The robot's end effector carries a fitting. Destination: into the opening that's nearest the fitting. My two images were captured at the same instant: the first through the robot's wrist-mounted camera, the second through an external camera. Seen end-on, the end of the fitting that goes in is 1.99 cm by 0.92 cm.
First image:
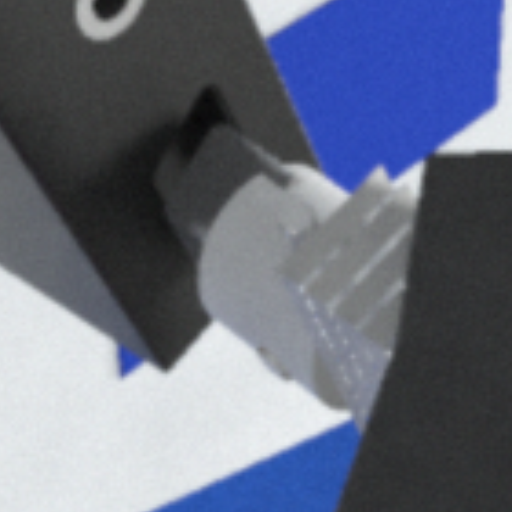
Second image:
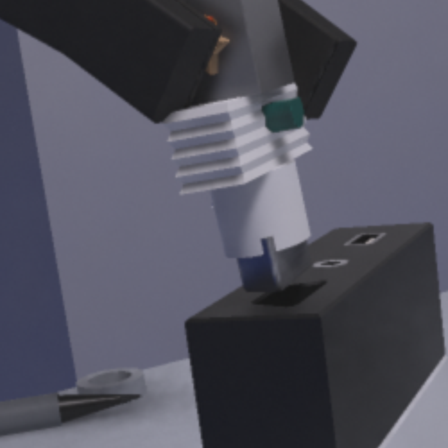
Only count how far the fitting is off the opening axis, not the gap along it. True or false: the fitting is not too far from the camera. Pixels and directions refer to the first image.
True

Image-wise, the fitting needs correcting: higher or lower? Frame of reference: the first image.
Higher

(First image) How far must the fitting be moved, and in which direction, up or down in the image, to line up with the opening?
2 mm up

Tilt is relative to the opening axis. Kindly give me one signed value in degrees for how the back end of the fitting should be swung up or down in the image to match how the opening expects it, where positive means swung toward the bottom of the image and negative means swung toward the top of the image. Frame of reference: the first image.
-5.0°

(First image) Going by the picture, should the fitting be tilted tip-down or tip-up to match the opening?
tip-down

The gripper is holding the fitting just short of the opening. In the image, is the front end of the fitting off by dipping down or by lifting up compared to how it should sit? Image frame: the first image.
up
